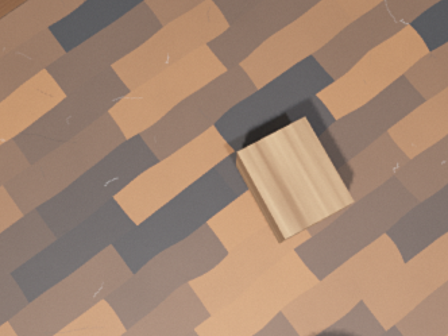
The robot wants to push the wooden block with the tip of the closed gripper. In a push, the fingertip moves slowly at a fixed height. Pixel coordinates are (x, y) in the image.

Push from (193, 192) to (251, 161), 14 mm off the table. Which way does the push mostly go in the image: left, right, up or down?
right

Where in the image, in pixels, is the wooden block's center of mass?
(291, 182)

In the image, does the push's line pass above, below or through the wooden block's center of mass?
Above it

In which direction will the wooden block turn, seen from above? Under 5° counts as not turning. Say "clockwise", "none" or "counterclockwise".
clockwise
